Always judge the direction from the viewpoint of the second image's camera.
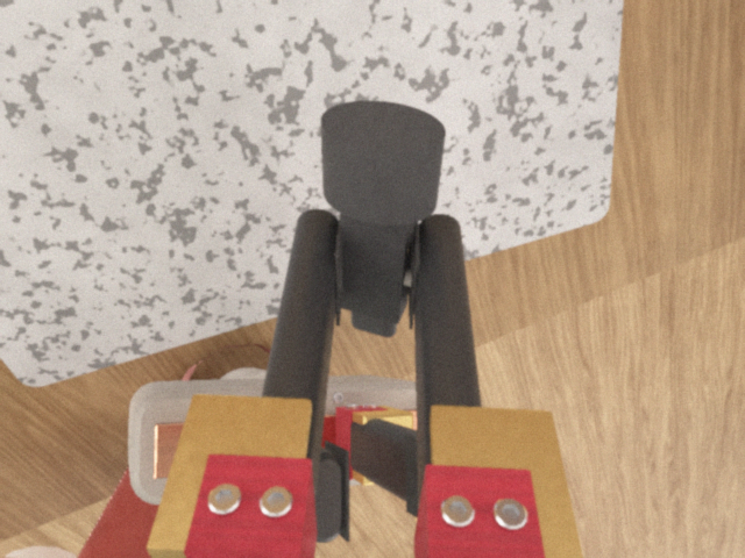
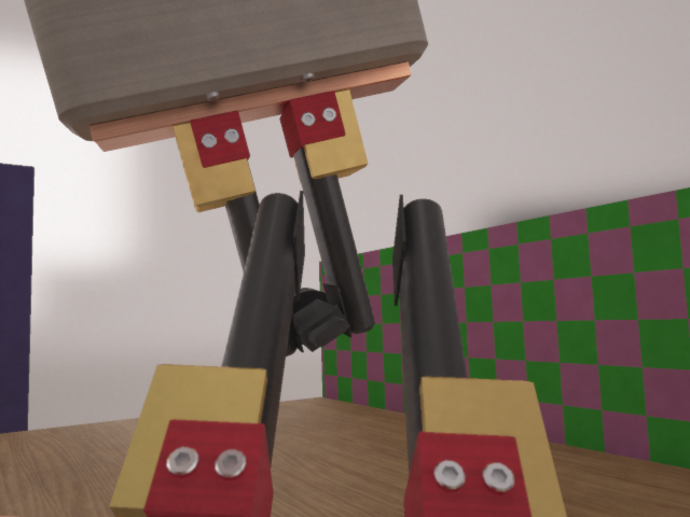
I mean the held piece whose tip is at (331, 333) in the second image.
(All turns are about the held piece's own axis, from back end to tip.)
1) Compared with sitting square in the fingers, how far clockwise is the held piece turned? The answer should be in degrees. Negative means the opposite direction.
-17.3
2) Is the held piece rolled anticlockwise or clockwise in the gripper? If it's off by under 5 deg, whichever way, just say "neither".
Anticlockwise
